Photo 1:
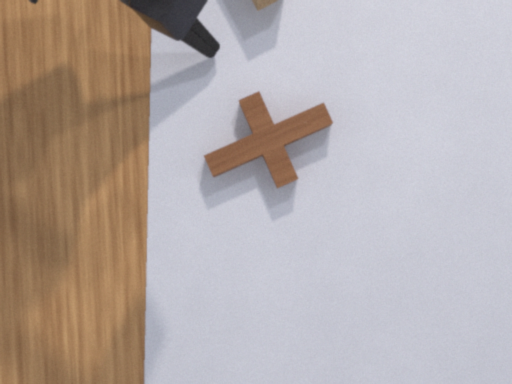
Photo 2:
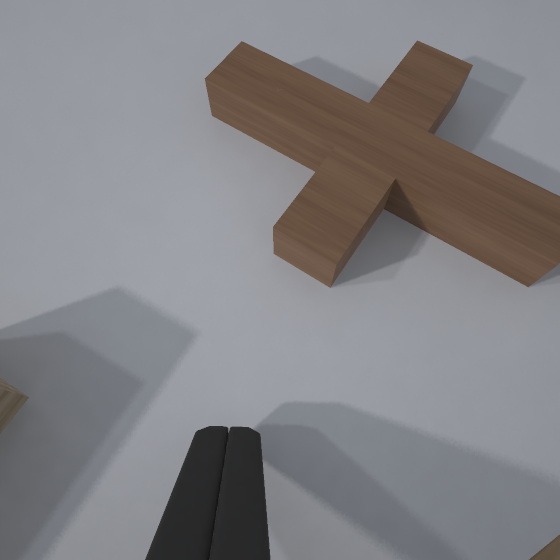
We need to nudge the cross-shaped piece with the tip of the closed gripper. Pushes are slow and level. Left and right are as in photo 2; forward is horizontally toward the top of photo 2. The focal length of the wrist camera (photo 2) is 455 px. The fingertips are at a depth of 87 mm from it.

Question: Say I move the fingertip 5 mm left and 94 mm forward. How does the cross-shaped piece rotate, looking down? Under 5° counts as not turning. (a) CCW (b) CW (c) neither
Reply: b
